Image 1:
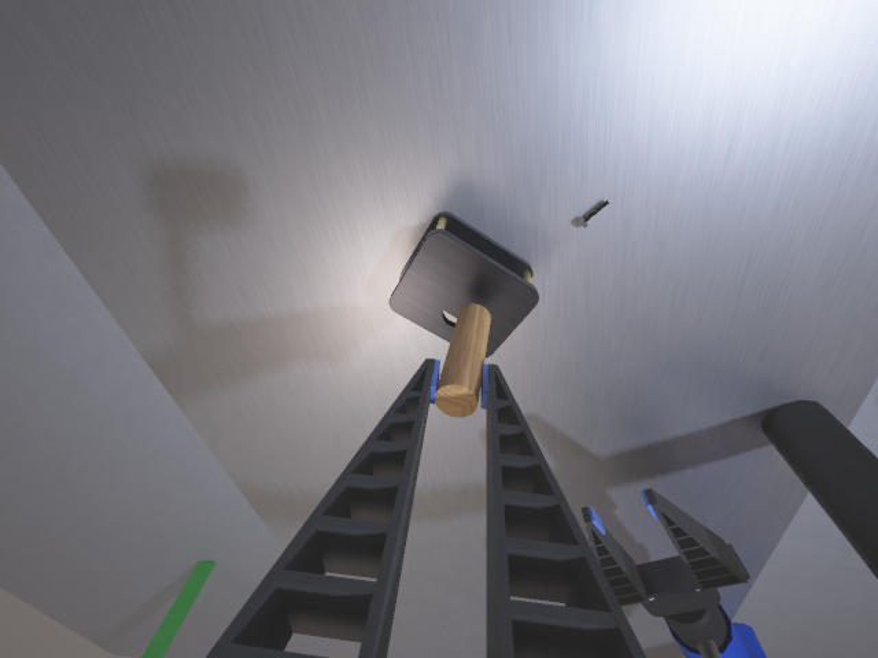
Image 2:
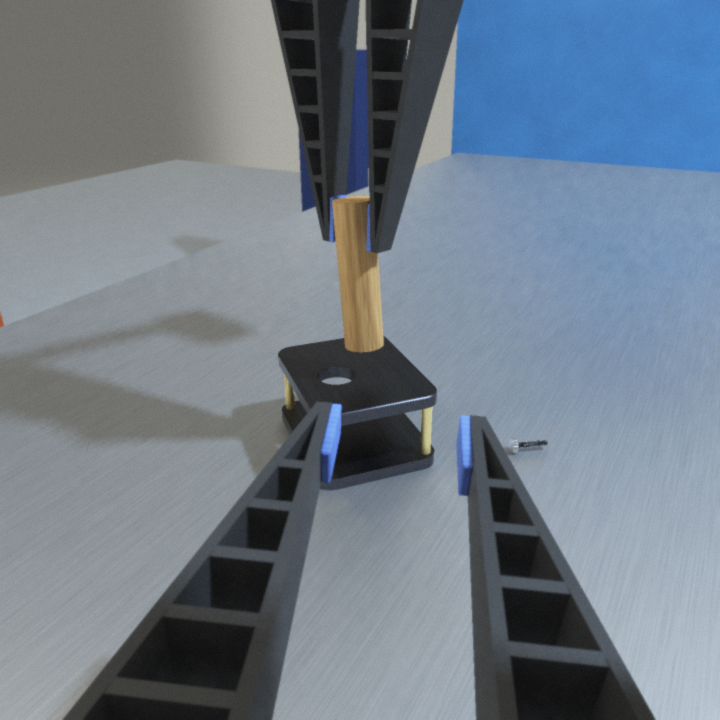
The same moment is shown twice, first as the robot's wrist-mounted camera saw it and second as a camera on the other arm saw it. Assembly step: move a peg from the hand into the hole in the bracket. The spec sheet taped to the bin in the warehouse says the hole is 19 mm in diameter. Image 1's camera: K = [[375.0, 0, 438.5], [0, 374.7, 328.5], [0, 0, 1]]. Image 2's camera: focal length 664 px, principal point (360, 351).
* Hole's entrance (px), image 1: (457, 315)
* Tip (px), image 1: (474, 318)
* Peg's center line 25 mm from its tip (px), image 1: (469, 342)
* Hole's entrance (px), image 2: (336, 375)
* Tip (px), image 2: (364, 344)
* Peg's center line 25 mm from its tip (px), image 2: (360, 295)
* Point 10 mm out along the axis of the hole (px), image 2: (336, 357)
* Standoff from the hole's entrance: 16 mm
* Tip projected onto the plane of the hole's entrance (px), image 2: (364, 375)
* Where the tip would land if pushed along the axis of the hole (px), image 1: (475, 304)

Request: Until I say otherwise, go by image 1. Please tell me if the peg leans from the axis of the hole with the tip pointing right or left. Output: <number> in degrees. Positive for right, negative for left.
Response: 5

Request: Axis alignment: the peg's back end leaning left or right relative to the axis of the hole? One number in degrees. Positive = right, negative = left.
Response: -5

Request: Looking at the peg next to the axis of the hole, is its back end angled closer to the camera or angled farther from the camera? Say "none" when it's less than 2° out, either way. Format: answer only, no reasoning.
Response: none

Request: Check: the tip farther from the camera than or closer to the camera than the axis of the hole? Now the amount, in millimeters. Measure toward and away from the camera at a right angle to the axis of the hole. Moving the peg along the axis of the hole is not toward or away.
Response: 9 mm closer

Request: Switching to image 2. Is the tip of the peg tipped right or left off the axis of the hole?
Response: Right

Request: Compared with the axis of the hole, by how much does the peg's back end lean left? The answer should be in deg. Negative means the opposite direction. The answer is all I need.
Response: 4

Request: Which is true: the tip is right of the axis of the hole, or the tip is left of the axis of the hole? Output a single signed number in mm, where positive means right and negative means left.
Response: 14

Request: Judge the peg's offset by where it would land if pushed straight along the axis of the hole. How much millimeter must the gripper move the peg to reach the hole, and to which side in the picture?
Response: 14 mm to the left
